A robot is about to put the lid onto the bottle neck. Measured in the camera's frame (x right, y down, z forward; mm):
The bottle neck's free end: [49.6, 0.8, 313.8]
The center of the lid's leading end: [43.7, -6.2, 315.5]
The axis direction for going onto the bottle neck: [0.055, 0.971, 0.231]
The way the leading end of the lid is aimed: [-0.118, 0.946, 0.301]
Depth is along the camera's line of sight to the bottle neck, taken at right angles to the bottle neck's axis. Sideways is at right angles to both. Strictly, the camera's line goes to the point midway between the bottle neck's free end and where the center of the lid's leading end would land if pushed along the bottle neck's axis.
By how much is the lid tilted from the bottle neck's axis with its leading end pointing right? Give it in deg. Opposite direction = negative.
-10
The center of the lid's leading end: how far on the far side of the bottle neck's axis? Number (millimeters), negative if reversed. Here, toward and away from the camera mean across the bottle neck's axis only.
3
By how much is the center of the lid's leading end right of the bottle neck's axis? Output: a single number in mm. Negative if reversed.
-6
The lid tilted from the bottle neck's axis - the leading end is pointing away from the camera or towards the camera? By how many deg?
3° away
